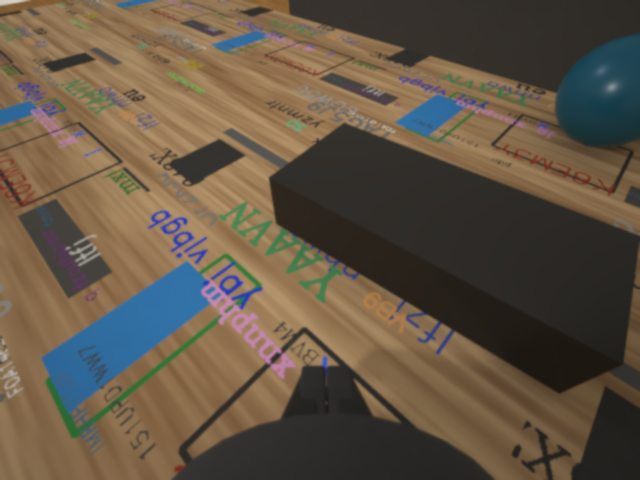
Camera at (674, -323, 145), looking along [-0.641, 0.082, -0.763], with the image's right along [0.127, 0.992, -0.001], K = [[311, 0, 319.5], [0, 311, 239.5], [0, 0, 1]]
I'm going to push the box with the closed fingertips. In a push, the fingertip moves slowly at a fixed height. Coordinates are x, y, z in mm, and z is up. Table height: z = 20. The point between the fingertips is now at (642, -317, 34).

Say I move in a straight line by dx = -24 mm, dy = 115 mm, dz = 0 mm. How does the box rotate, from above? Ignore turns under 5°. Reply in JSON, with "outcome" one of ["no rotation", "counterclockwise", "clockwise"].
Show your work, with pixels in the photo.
The push goes from (325, 376) to (590, 279).
In the photo, it goes mostly right.
The center of mass is at (428, 228).
The push's line passes below the center of mass.
Pushing right, below the center of mass, turns it counterclockwise.
Answer: {"outcome": "counterclockwise"}

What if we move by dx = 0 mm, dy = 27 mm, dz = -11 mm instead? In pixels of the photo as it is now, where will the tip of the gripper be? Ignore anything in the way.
(397, 375)

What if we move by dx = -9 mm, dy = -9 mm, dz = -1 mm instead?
(298, 352)
